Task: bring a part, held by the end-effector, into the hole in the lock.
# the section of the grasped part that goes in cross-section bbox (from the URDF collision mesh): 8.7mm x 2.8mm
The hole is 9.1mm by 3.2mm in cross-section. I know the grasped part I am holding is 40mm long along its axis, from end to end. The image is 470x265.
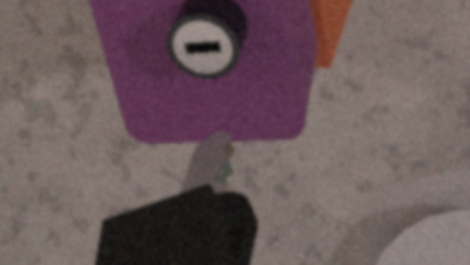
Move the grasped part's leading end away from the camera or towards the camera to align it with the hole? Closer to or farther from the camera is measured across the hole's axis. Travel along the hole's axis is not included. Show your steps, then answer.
Tip at (222, 138), hole at (202, 47)
Gap along the axis ≈ 35.6 mm
Pushed straight in, it lands at (252, 41)
Its miss has a component of 22.8 px towards the camera
Scale that way ≈ 3.48 px/mm
Offset = 22.8 / 3.48 = 6.6 mm
Answer: away

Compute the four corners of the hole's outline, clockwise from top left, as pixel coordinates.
(183, 43), (219, 40), (221, 51), (186, 54)

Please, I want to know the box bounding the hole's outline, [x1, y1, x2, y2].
[183, 40, 221, 54]

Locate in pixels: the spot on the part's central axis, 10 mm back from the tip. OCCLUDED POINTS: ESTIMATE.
(211, 172)

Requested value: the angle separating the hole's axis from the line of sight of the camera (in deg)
35

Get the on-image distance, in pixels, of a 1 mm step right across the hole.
4.1

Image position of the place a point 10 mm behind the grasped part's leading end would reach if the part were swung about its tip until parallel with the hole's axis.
(211, 173)
